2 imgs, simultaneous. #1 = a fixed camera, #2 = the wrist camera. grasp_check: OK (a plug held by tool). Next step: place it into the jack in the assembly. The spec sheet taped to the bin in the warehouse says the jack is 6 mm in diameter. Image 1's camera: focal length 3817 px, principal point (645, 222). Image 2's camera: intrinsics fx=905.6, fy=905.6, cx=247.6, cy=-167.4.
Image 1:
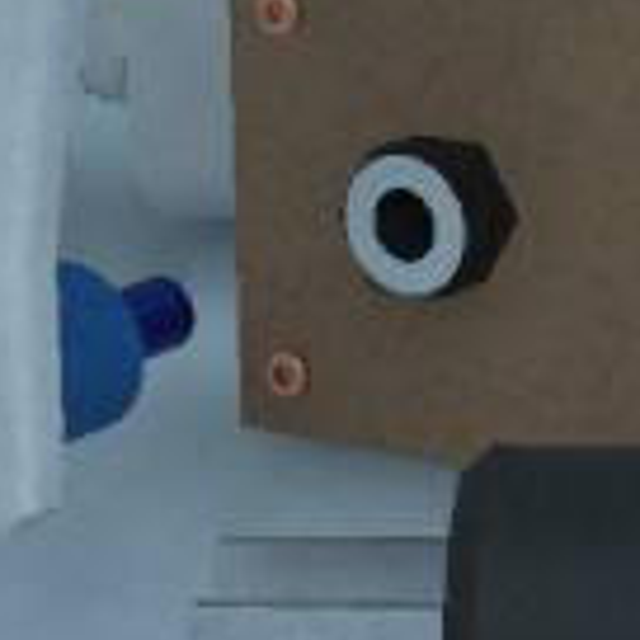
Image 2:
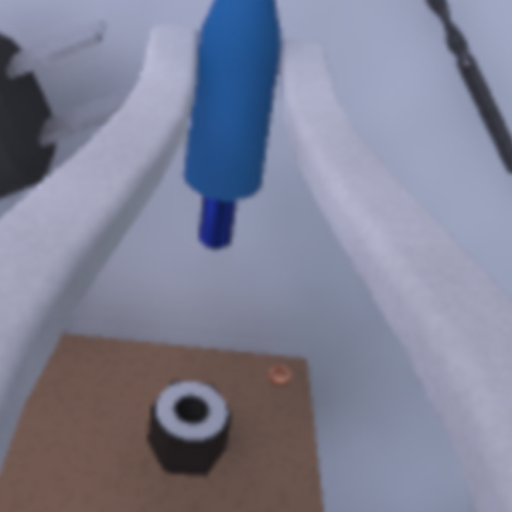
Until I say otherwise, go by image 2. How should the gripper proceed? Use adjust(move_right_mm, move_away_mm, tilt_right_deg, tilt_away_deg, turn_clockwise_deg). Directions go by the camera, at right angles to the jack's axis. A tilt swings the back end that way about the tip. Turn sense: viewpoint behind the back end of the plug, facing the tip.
adjust(0.0, 0.2, 0, 0, 0)
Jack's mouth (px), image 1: (404, 225)
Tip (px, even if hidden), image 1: (170, 310)
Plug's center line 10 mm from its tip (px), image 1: (83, 343)
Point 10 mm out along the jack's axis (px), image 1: (330, 252)
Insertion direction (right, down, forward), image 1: [0.51, -0.21, 0.83]
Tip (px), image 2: (214, 242)
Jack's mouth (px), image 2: (191, 409)
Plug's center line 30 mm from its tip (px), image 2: (237, 60)
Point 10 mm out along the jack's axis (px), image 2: (199, 354)
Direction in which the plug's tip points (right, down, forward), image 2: [-0.12, 0.98, 0.17]
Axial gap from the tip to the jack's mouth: 29.9 mm
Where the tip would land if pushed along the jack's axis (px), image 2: (191, 410)
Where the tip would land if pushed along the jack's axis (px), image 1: (405, 223)
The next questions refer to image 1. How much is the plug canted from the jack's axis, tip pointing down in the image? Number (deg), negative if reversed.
0
